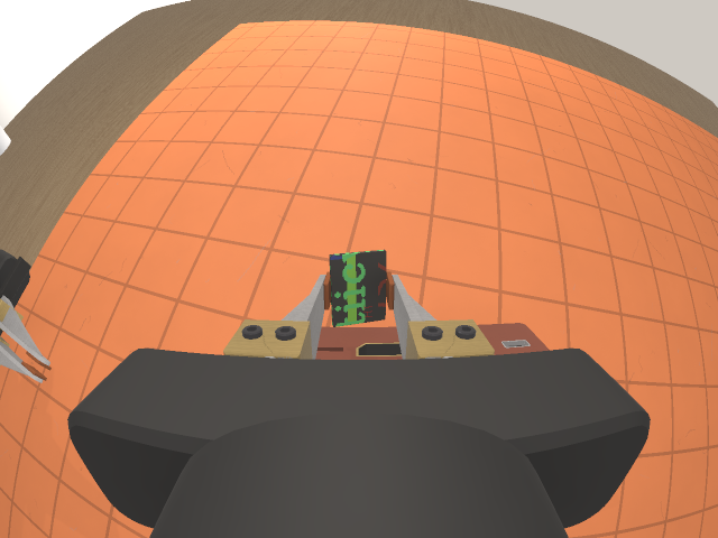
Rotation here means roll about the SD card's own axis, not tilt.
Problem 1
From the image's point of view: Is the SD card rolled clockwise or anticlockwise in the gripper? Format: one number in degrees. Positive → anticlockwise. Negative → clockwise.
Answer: 17
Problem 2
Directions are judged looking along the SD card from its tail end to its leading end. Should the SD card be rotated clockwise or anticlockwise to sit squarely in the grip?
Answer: Clockwise
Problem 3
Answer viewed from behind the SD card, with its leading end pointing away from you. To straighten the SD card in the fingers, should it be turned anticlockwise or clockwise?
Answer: Clockwise
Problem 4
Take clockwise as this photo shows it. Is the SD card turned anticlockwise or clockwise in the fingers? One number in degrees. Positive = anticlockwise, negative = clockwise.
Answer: 17
